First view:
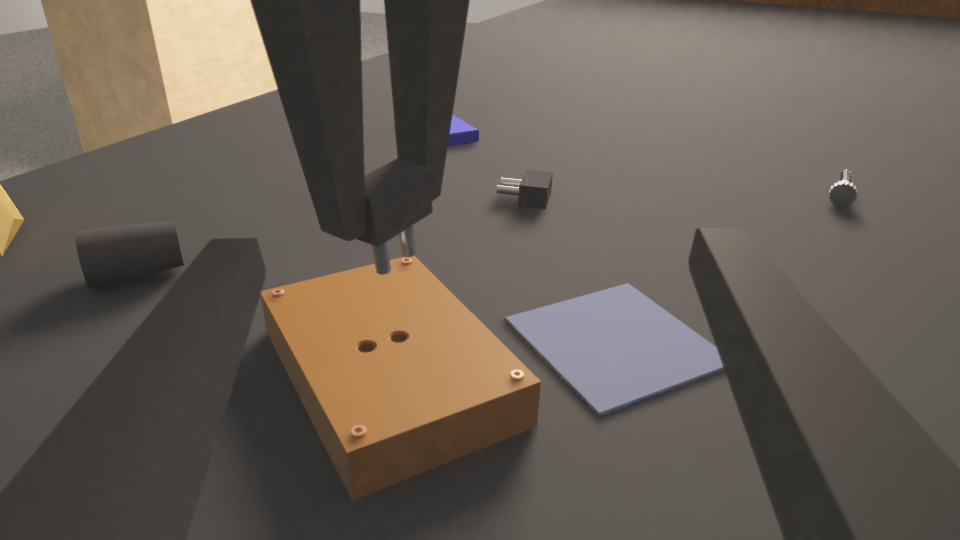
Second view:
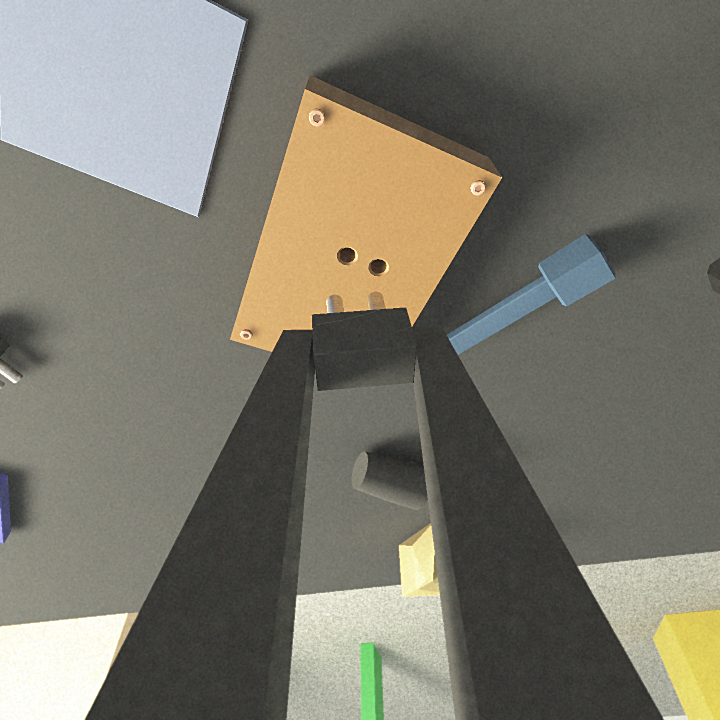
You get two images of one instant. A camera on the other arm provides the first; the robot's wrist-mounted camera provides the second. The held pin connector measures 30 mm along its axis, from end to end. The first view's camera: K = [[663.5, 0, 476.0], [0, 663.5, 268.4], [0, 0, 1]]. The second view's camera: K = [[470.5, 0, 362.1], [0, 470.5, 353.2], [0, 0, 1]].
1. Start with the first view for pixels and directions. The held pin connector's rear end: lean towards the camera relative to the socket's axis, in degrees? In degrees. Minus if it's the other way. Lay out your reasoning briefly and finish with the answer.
If it were straight, the held pin connector would be seen about 61° from end-on
It's seen about 59° from end-on
Its rear end leans 61 - 59 = 2° towards the camera, so its tip points away from the camera
Answer: 2
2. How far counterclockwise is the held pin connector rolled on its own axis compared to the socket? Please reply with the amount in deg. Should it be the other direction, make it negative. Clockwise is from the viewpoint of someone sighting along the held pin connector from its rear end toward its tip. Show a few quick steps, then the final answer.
Across its tip, its midline runs from (378, 274) to (413, 250)
Matched to the socket, that would run from (372, 270) to (419, 254)
So it's rolled about 24° counterclockwise
Answer: 24
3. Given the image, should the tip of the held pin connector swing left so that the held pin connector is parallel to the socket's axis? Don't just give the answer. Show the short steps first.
Tip at (396, 261)
20 mm back along its center line: (388, 206)
If it were straight, that would be at (393, 204)
The difference has a component of 5.9 px left
At about 3.31 px/mm, that's 5.9 / 3.31 = 1.8 mm
Its rear end leans asin(1.8 / 20) = 5° that way, so its tip points right
Answer: Yes
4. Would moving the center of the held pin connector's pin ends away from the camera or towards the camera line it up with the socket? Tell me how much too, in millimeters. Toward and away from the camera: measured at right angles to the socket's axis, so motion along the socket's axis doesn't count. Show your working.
The first view: tip at (396, 261), socket at (382, 341)
The second view: tip at (355, 299), socket at (363, 261)
Let g be the gap along the axis, d the offset away from the first view's camera, and s the offset to the right in the first view
s ≈ 6.0 mm
In the first view it looks 24.8 mm out along the axis: 0.81 g + 0.58 d - 0.01 s = 24.8
In the second view it looks -2.7 mm across the axis (right is positive): -0.71 d - 0.7 s = -2.7
Solving: g = 32.2 mm, d = -2.1 mm
Answer: 2.1 mm away
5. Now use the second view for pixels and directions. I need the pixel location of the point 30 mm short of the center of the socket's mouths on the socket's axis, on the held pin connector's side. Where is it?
(364, 311)
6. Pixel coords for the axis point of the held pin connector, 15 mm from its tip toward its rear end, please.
(360, 332)
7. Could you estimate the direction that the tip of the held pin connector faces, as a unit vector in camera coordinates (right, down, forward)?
[-0.10, -0.67, 0.73]
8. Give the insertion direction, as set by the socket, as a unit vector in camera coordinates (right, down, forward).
[-0.01, -0.65, 0.76]
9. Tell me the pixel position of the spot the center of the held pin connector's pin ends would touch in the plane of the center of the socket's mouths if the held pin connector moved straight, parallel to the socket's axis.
(354, 247)
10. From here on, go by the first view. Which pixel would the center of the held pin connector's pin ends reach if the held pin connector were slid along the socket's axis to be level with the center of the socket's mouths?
(400, 343)
